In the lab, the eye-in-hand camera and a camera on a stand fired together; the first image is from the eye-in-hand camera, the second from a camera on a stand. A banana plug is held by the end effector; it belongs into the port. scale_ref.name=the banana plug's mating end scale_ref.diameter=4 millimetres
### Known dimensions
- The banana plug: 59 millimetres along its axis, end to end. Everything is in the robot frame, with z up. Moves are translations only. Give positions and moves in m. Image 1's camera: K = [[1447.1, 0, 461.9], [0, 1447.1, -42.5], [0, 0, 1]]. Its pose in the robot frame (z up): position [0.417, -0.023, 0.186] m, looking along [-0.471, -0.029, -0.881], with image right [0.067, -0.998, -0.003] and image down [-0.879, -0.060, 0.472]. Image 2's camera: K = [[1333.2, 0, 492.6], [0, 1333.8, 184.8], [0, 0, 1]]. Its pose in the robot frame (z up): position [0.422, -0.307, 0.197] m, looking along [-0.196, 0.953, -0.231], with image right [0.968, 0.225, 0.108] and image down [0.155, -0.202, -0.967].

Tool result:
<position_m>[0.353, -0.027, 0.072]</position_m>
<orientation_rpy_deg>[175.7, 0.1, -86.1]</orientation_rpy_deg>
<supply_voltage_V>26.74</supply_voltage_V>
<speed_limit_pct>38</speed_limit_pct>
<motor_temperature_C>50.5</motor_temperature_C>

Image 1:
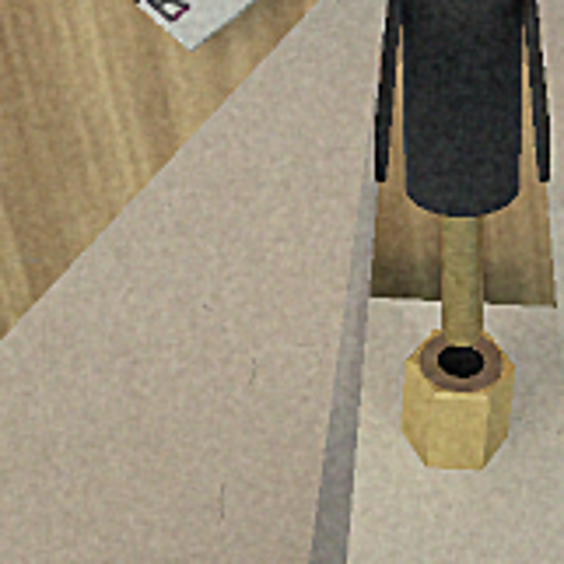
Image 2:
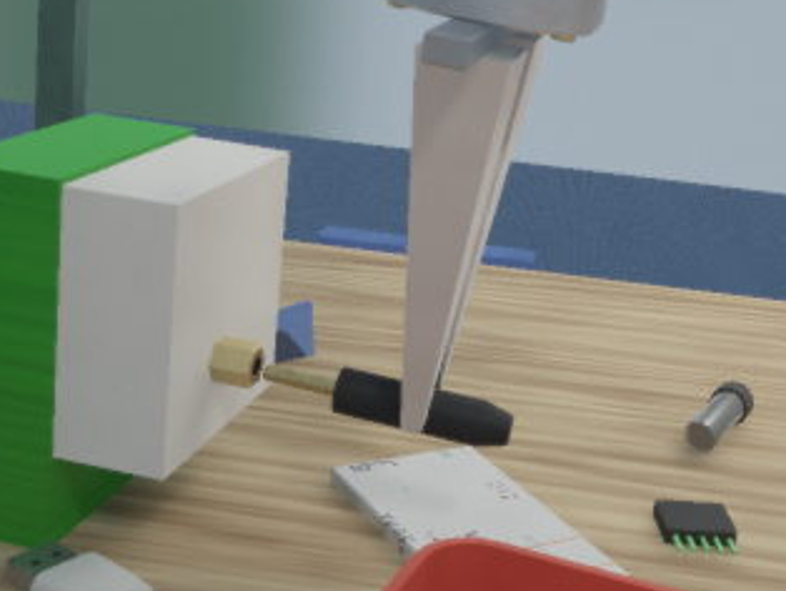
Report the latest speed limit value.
38%
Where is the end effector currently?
[0.353, -0.027, 0.072]
